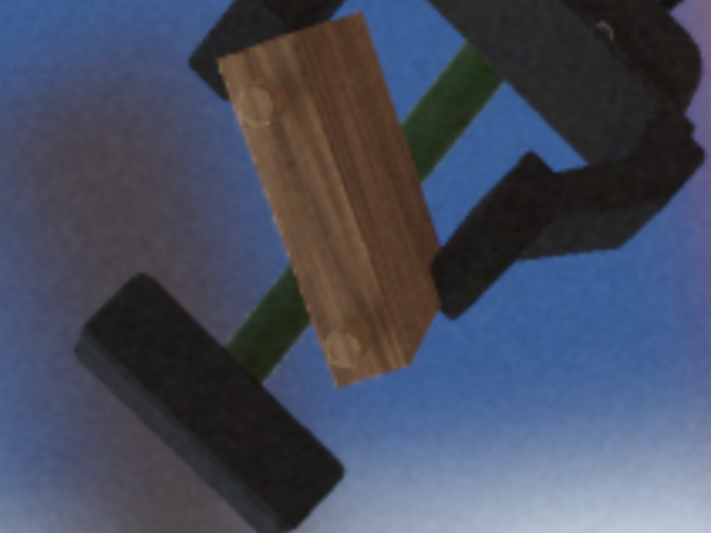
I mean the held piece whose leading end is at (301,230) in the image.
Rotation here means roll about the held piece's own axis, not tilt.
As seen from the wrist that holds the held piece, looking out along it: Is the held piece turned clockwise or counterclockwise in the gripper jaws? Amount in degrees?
Counterclockwise, 28°
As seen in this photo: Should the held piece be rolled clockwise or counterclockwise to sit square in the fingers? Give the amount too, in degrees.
Counterclockwise, 28°
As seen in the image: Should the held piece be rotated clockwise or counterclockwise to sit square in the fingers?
Counterclockwise
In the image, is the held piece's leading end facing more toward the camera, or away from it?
Toward
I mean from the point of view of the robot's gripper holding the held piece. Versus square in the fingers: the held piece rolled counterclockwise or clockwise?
Counterclockwise
